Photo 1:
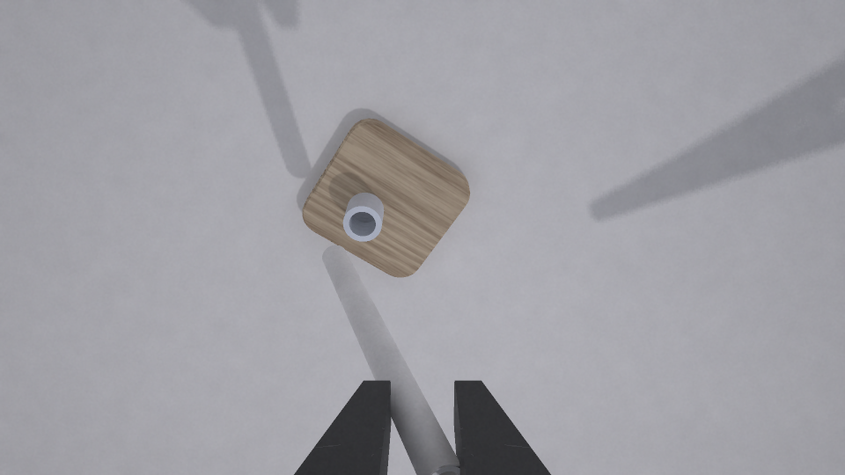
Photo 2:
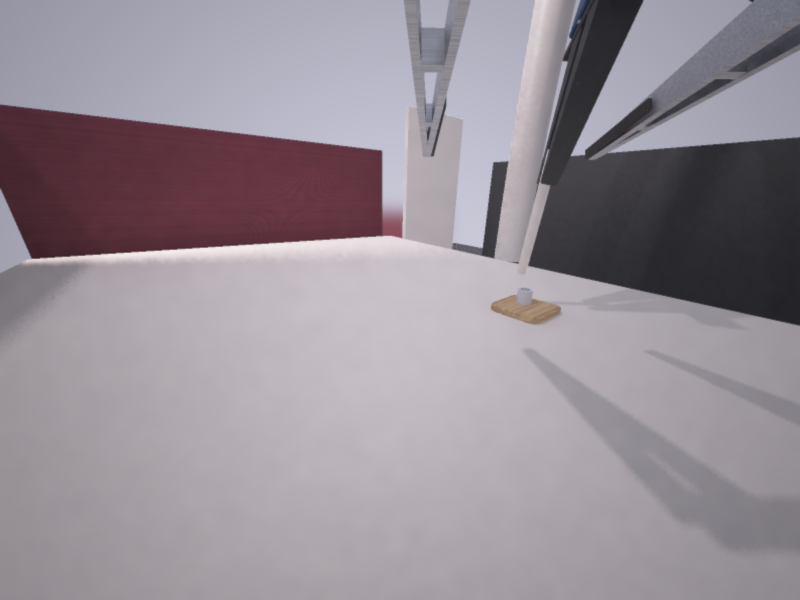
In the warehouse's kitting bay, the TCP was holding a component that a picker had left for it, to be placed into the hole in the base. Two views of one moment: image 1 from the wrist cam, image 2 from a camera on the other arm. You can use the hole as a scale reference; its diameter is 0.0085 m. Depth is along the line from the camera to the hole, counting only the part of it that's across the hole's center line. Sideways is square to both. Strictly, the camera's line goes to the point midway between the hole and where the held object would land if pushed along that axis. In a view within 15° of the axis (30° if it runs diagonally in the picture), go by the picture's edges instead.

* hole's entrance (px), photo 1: [362, 224]
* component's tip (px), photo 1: [334, 256]
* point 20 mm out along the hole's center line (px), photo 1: [356, 252]
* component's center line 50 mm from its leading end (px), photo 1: [377, 343]
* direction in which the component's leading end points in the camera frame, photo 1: [-0.32, -0.38, 0.87]
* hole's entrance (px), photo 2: [525, 289]
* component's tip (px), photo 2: [521, 272]
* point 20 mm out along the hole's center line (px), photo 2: [530, 266]
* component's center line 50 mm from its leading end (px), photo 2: [536, 216]
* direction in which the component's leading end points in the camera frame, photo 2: [0.03, 0.76, 0.65]
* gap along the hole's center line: 12.7 mm
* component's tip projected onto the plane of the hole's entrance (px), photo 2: [518, 286]
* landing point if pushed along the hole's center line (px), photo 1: [339, 238]

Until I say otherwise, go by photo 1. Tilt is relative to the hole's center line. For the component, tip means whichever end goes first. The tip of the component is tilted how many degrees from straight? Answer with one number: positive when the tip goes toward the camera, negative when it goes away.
-7.1°

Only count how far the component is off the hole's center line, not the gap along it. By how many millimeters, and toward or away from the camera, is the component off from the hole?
6.9 mm away from the camera.

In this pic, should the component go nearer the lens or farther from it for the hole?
Nearer

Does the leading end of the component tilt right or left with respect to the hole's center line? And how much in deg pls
left, 17.5°

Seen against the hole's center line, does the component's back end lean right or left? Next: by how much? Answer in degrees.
right, 17.5°

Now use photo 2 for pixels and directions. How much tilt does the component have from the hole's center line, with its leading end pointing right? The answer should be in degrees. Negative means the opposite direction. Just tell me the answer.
-4.2

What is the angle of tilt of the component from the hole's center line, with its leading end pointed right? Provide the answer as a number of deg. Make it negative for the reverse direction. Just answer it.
-4.2
